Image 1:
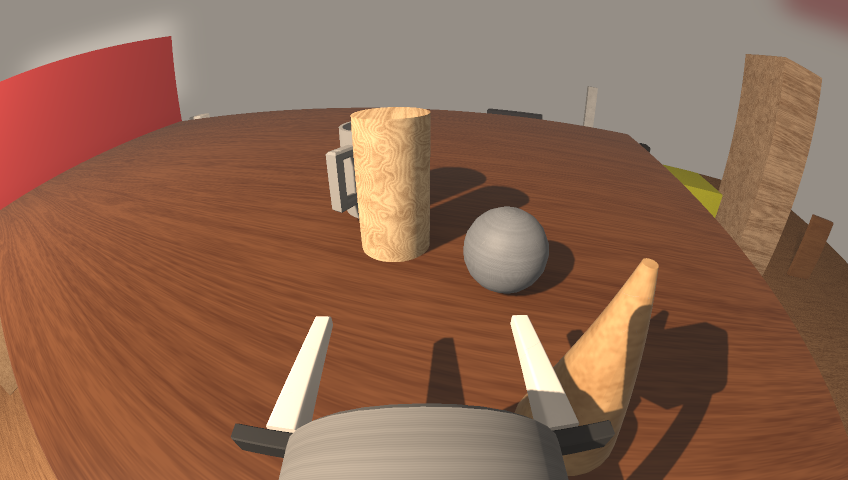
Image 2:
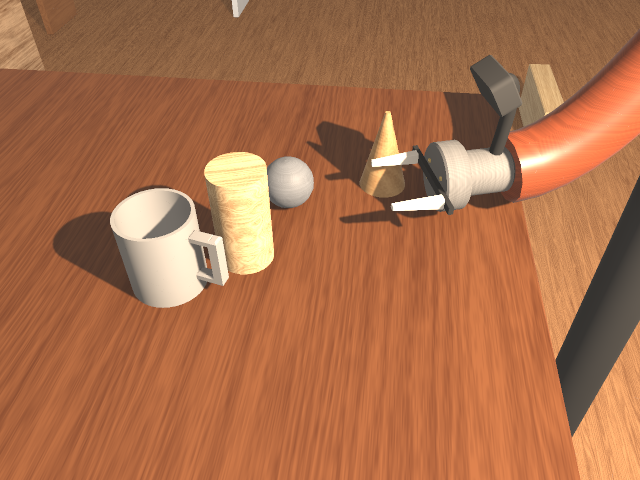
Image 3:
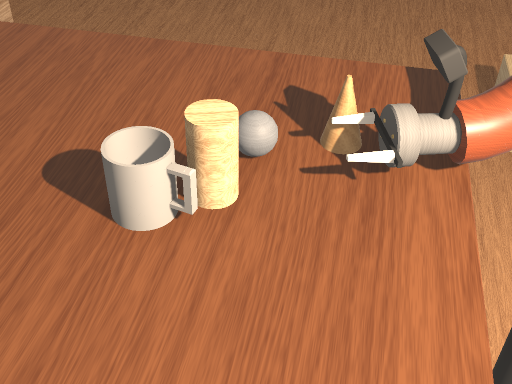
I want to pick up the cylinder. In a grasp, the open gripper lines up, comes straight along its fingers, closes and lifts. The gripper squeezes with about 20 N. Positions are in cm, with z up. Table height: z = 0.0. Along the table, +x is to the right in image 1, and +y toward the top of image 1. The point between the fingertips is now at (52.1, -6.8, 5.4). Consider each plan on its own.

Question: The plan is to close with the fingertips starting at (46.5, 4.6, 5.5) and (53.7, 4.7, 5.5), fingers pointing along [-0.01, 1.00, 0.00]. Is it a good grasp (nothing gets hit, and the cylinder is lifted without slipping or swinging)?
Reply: No

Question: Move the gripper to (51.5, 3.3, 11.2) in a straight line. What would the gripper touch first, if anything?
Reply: Nothing

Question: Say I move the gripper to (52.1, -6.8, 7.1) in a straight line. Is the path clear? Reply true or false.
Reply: true

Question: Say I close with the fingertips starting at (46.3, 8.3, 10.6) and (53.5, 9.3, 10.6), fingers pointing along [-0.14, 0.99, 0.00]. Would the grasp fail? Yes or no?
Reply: No

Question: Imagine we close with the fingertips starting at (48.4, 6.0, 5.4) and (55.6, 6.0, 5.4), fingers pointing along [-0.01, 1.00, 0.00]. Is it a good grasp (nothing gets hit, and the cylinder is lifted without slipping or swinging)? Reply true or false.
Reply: false

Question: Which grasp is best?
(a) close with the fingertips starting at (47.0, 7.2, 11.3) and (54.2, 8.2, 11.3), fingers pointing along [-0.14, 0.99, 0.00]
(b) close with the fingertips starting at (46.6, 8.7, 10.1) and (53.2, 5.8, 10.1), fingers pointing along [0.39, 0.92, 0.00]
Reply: (b)

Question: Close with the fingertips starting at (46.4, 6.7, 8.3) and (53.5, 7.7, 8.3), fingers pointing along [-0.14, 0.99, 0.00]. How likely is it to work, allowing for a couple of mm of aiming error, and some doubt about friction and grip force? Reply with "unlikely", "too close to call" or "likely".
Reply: likely
